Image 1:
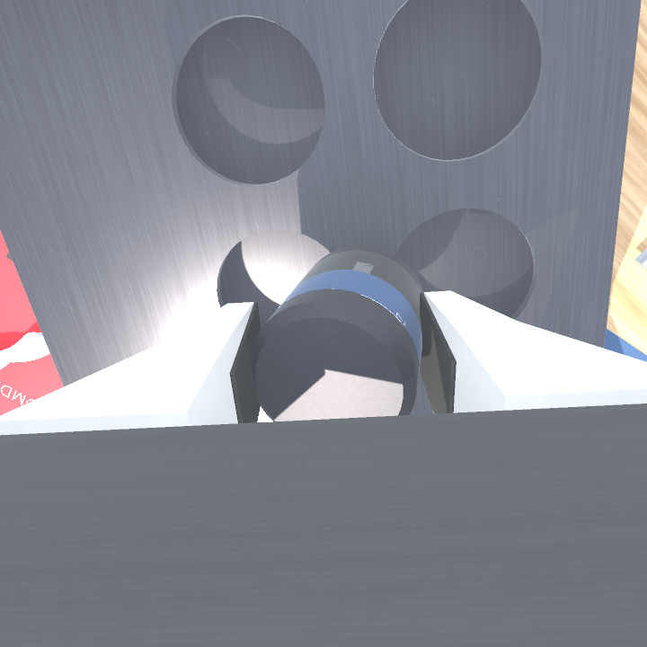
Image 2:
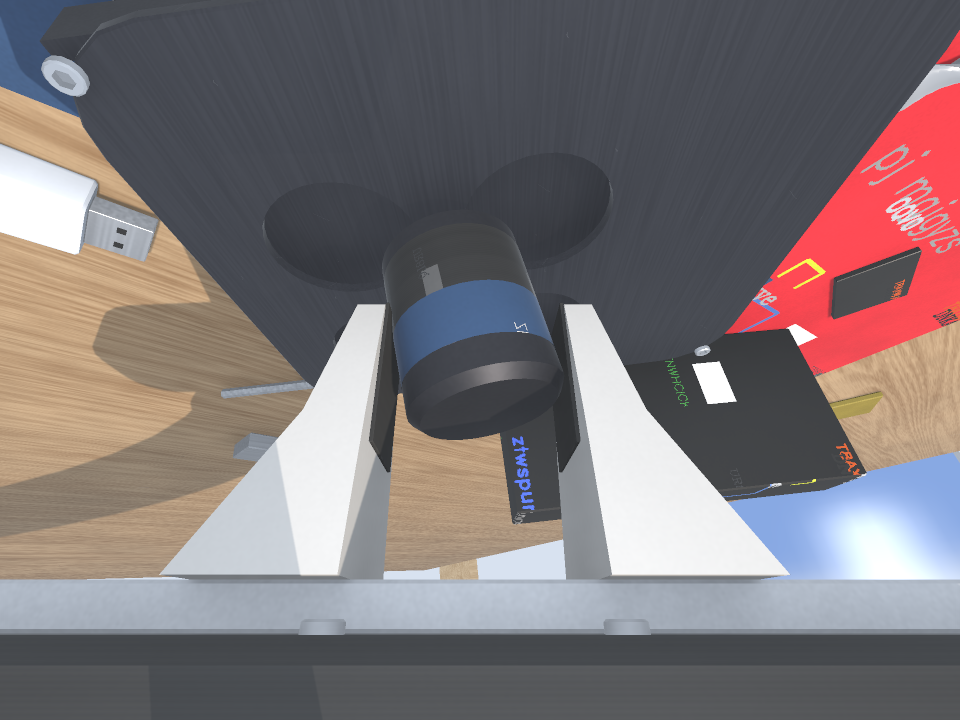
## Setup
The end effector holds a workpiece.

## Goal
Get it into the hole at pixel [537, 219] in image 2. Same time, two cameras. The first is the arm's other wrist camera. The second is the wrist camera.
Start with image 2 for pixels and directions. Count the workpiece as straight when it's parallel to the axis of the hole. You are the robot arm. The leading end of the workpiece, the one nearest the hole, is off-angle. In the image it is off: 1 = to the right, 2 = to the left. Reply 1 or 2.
2

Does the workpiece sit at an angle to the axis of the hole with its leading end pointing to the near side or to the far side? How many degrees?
Near side, 2°

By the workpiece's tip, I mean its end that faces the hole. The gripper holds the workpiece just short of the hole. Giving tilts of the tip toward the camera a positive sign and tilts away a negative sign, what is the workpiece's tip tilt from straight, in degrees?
+2°
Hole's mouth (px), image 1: (281, 295)
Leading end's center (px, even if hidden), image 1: (362, 304)
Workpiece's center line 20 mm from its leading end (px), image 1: (346, 342)
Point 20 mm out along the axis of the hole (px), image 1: (264, 329)
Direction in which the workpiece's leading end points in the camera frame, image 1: [0.23, -0.40, 0.89]
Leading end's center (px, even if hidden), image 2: (448, 255)
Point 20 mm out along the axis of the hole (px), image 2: (554, 289)
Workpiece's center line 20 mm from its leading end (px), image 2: (468, 332)
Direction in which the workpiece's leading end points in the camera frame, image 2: [-0.22, -0.85, 0.47]
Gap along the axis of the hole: 8.3 mm
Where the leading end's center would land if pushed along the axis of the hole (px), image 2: (446, 228)
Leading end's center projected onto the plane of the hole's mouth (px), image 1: (364, 292)
